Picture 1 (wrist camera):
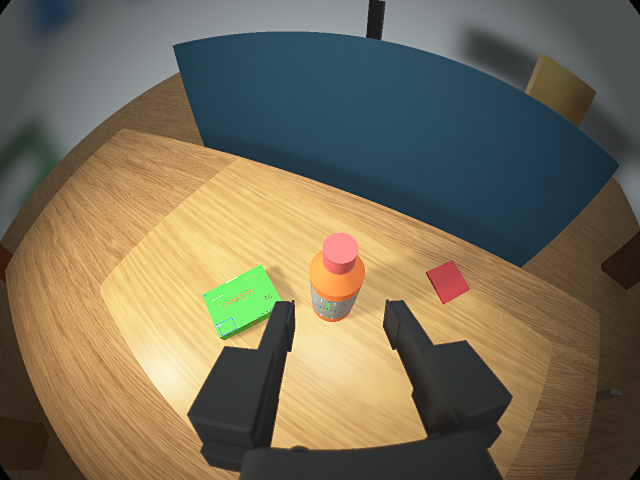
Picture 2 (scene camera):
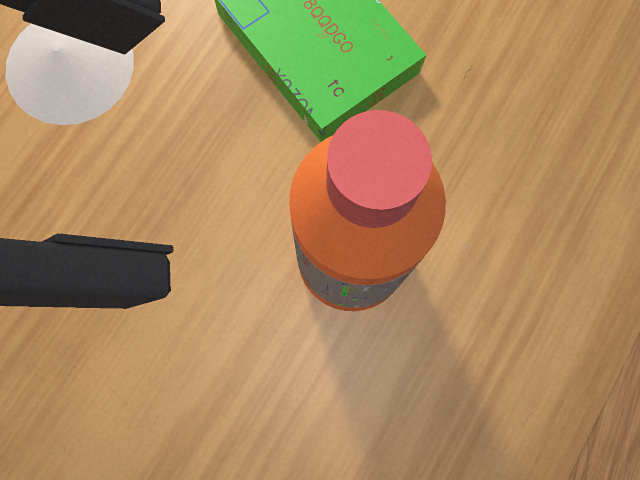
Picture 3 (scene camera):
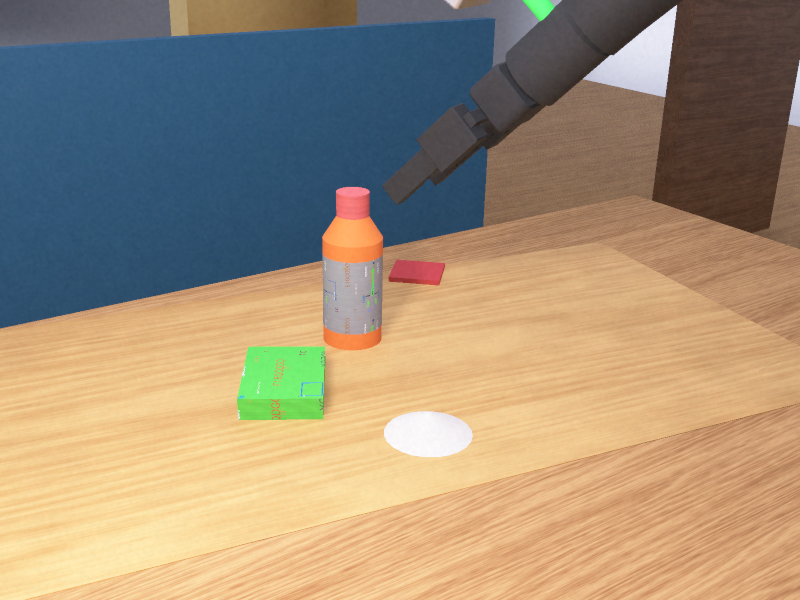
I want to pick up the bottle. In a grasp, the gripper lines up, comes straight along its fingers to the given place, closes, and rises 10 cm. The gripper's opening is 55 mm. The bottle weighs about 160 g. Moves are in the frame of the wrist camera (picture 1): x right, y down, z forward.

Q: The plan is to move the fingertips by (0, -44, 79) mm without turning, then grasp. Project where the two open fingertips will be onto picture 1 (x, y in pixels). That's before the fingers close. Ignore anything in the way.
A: (303, 240) and (363, 241)

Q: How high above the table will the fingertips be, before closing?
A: 109 mm

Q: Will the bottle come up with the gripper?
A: Yes.
